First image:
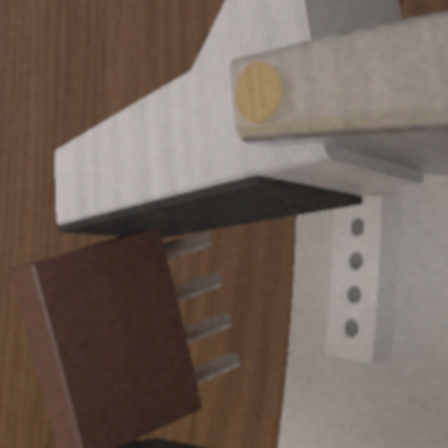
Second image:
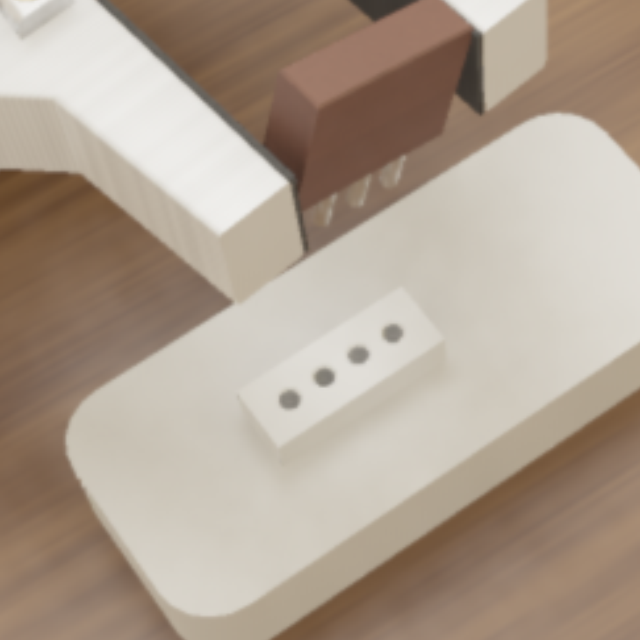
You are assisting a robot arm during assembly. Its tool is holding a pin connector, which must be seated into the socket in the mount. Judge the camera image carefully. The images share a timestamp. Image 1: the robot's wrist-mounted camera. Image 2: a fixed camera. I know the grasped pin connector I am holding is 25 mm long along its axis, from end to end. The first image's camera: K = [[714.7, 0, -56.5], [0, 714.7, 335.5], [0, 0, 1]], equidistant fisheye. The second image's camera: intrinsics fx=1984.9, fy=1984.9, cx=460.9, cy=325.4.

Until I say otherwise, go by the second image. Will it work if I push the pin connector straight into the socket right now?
No. Tilt the pin connector's tail end 15.4° left and 6.8° closer to the camera, pivoting on its leading end. Twist it 6.7° clockwise, as seen from its tail end. Move the pin connector 2.7 mm left and 3.3 mm closer to the camera. Then guide it straight in.
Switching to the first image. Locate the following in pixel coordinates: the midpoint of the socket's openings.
(353, 277)
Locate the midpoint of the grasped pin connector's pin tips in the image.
(221, 299)
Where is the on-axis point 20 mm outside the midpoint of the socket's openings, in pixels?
(267, 271)
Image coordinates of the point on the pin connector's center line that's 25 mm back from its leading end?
(48, 363)
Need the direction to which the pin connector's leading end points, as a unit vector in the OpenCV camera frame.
[0.91, -0.29, 0.30]
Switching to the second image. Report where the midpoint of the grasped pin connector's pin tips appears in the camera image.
(337, 210)
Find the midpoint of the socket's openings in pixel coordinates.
(341, 365)
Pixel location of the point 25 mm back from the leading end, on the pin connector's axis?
(378, 49)
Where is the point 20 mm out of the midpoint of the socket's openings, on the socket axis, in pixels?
(326, 284)
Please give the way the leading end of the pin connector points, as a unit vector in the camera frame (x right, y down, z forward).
[-0.21, 0.60, 0.77]
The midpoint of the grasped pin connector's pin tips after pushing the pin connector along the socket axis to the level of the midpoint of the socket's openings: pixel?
(358, 338)
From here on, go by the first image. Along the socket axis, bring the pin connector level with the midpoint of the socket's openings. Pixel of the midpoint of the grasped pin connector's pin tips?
(361, 304)
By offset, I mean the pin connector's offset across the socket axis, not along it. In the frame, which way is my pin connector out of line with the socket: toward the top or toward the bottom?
bottom
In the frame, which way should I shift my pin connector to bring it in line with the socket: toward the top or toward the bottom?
top
